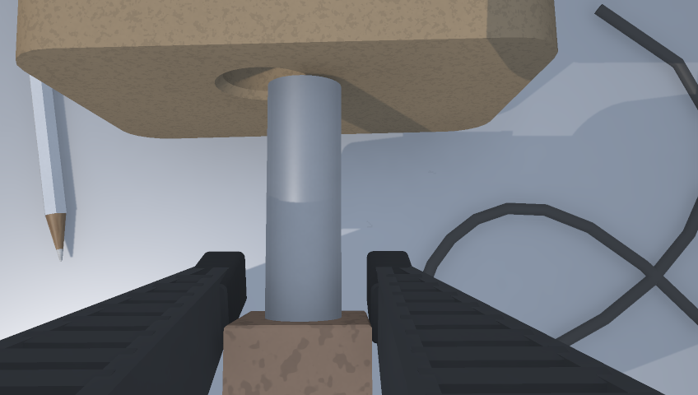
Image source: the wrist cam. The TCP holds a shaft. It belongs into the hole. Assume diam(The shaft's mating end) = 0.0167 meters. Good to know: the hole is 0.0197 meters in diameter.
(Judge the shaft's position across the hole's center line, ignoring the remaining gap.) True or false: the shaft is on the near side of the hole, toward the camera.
True

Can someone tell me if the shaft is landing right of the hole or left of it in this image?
It's landing right of it.

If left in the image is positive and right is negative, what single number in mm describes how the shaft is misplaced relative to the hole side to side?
-8.8 mm
